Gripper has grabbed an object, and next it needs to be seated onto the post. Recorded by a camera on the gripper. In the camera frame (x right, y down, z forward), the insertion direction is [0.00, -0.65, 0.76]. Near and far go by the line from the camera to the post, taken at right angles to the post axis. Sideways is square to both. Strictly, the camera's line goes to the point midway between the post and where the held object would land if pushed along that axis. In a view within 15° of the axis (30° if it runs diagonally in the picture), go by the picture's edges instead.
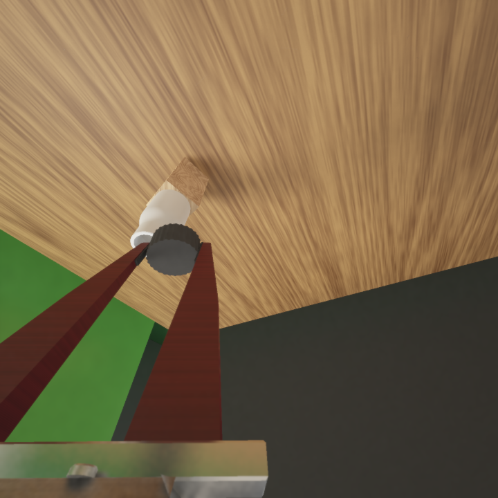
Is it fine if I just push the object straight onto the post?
Not yet. Tilt the object's rear end 6° left and 5° away from the camera, pivoting on its leading end. Shift the object 17 mm left and 22 mm away from the camera. Then push it straight on.
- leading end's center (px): (177, 242)
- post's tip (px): (149, 246)
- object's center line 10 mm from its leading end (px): (175, 251)
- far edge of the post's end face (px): (144, 256)
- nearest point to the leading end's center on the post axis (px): (146, 251)
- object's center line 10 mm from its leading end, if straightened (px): (173, 251)
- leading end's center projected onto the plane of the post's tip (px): (179, 237)
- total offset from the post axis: 28 mm
